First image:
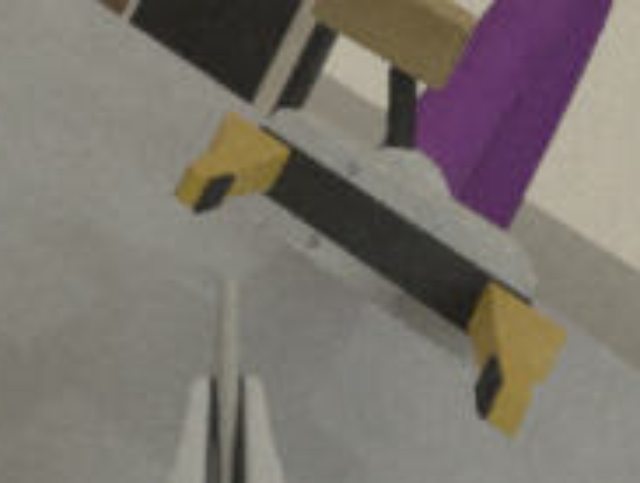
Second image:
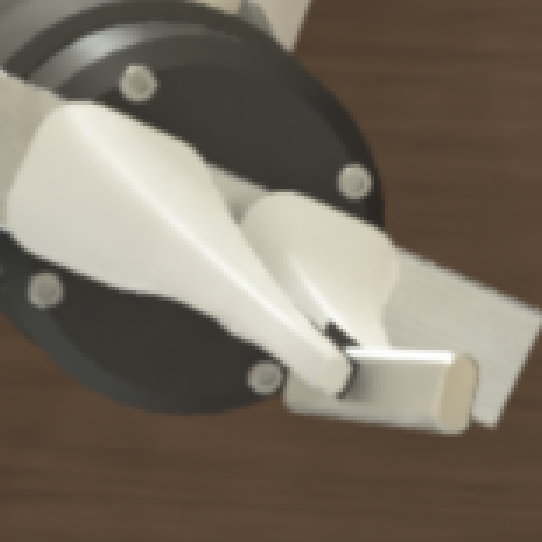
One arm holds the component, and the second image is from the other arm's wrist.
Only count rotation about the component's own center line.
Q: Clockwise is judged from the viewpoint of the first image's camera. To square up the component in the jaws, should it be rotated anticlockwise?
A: yes
